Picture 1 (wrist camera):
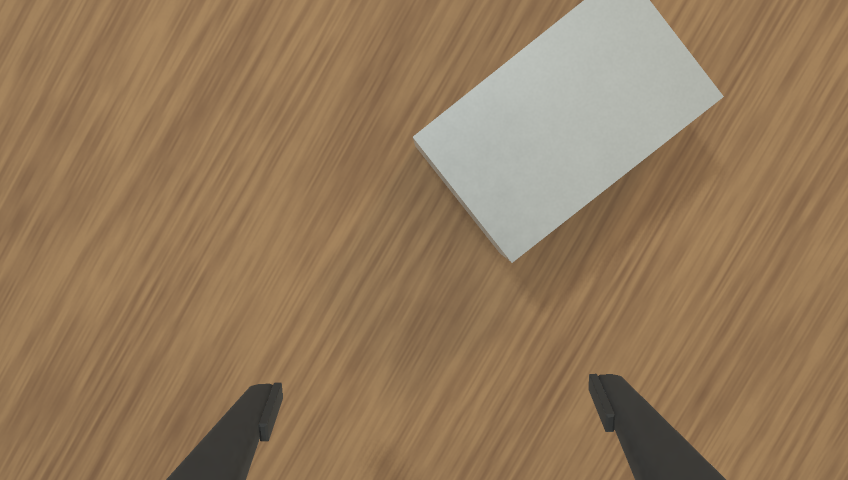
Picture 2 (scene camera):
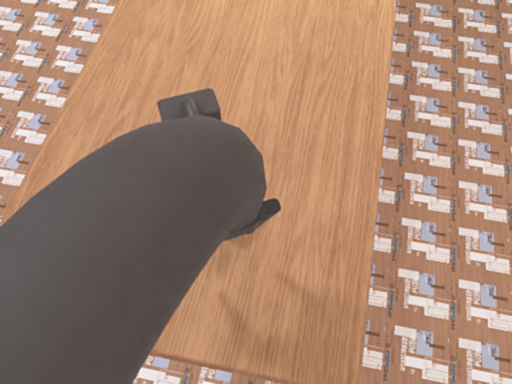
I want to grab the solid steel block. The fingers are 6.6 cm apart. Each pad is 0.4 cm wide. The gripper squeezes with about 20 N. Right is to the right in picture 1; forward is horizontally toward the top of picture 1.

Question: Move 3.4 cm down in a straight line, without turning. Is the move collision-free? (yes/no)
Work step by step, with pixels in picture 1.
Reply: Path of the gripper's tip: (435, 385) to (434, 354)
Height above the table: 6.4 cm to 2.9 cm
Nothing is in the way.
Answer: yes
